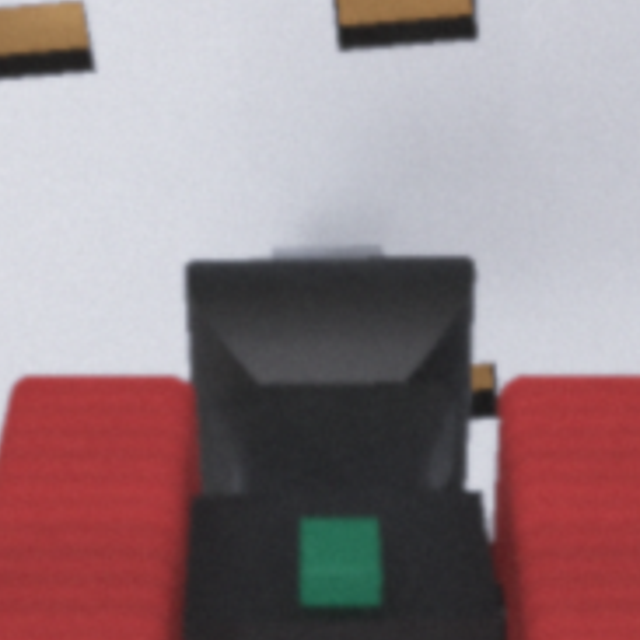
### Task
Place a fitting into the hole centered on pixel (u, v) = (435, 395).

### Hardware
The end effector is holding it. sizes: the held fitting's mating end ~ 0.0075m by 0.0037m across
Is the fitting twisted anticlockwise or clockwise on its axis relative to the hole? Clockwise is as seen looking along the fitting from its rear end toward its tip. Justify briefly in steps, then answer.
Across its tip, its midline runs from (271, 269) to (382, 267)
Matched to the hole, that would run from (271, 273) to (382, 263)
So it's rolled about 5° clockwise
Answer: Clockwise
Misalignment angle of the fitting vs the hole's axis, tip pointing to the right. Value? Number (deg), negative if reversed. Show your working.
Tip at (327, 268)
30 mm back along its center line: (337, 573)
If it were straight, that would be at (329, 581)
The difference has a component of 8.6 px to the right
At about 18.73 px/mm, that's 8.6 / 18.73 = 0.5 mm
Its rear end leans asin(0.5 / 30) = 1° that way, so its tip points to the left
Answer: -1
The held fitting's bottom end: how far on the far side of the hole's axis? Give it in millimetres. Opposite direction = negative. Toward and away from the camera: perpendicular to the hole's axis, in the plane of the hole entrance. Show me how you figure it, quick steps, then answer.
Tip at (327, 268), hole at (435, 395)
Gap along the axis ≈ 2.1 mm
Pushed straight in, it lands at (327, 251)
Its miss has a component of 149.3 px nearer to the camera
Scale that way ≈ 11.67 px/mm
Offset = 149.3 / 11.67 = 12.8 mm
Answer: -12.8
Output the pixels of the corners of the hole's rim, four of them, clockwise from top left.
(373, 373), (493, 364), (496, 416), (378, 425)
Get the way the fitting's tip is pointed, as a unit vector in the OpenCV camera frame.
[-0.03, -0.54, 0.84]
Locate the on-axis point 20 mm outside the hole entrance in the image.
(452, 591)
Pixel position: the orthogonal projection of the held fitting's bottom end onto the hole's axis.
(437, 413)
